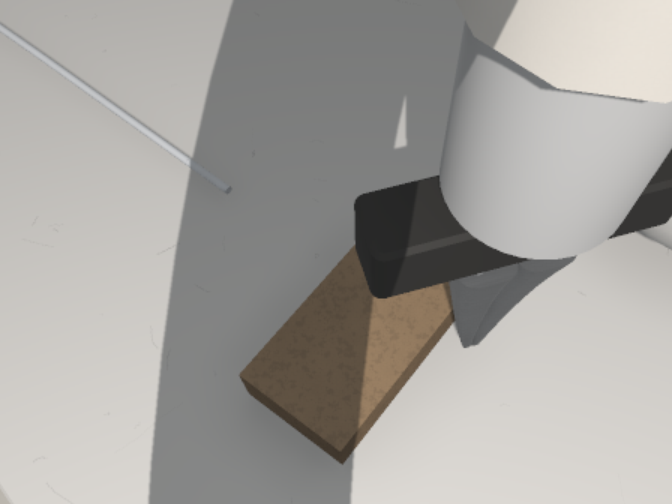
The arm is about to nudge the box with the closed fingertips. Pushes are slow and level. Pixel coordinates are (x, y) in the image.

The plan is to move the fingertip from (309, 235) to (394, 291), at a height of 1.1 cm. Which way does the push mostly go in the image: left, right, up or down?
right

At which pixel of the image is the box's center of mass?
(364, 332)

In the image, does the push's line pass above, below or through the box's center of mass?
Above it

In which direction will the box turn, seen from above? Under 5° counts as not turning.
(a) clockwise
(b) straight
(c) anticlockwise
a
